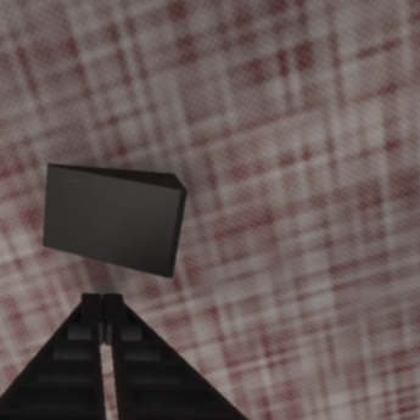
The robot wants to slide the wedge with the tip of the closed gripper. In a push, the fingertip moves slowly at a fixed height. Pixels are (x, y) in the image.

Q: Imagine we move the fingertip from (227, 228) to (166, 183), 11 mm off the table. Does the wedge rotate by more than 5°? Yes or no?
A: Yes
